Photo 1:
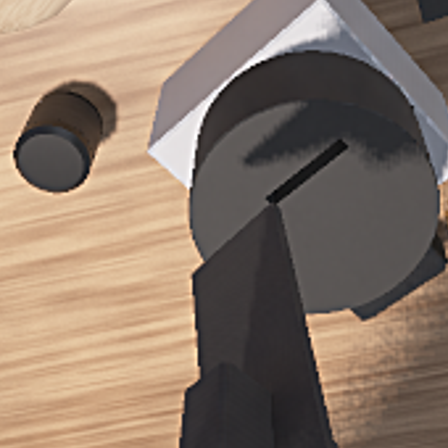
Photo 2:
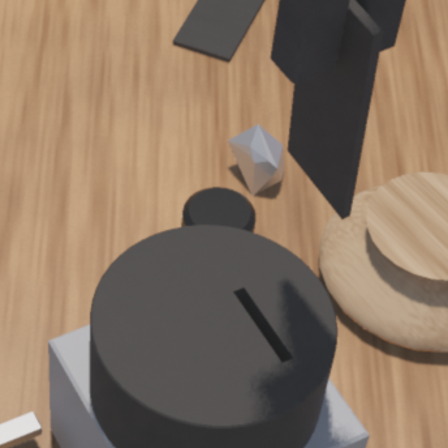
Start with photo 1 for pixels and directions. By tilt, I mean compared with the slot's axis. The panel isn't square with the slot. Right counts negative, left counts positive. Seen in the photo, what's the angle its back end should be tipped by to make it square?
6°

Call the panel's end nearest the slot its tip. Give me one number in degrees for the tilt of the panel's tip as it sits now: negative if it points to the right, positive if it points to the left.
+6°

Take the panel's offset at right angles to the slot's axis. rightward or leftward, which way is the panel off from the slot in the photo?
leftward

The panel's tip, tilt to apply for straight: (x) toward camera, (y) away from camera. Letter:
y

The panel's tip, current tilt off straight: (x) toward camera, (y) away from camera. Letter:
x

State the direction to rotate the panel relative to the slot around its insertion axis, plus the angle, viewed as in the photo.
clockwise, 2°

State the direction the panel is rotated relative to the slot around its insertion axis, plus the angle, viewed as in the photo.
counterclockwise, 2°

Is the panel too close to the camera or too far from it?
Too close
